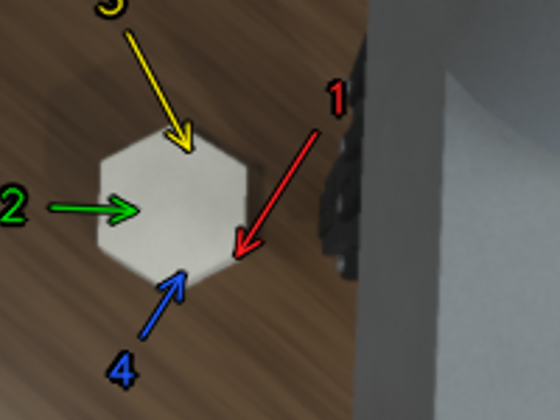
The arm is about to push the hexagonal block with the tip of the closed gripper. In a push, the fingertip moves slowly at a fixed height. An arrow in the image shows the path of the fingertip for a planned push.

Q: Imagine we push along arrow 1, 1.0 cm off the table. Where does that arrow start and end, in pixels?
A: From (315, 132) to (238, 254)

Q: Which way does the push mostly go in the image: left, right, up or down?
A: down

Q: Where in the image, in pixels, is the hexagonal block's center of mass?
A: (173, 211)

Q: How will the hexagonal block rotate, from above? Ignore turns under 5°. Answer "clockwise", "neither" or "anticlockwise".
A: clockwise
